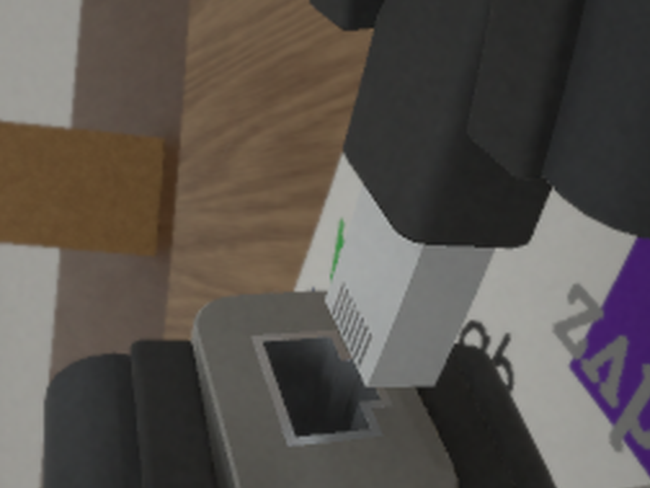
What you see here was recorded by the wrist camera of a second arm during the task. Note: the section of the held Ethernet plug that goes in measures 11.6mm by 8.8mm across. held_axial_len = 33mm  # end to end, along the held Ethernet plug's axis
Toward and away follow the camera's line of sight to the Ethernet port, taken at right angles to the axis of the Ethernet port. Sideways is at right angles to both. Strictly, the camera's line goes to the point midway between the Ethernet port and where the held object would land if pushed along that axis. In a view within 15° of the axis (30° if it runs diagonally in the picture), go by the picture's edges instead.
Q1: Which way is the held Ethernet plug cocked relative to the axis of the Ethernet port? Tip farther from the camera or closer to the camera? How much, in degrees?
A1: Closer, 5°
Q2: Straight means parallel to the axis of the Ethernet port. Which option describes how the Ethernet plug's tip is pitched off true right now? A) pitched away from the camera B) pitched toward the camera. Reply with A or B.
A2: B
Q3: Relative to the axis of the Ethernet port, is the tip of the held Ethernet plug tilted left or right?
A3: Left
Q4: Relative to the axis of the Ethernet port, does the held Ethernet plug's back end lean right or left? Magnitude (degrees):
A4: Right, 4°
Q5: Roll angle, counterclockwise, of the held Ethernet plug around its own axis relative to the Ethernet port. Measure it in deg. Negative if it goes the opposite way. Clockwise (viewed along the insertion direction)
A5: 0
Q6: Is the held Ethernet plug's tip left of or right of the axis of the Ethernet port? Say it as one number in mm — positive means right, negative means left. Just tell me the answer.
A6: +4
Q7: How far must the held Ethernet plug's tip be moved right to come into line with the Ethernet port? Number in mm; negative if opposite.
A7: -4
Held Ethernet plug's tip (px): (377, 343)
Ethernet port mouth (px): (314, 384)
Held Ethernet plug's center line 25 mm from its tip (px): (470, 82)
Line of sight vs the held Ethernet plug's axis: 55°
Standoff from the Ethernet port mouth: 6 mm
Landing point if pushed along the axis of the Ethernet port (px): (362, 388)
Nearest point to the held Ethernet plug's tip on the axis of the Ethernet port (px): (327, 339)
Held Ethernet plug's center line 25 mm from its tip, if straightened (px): (449, 85)
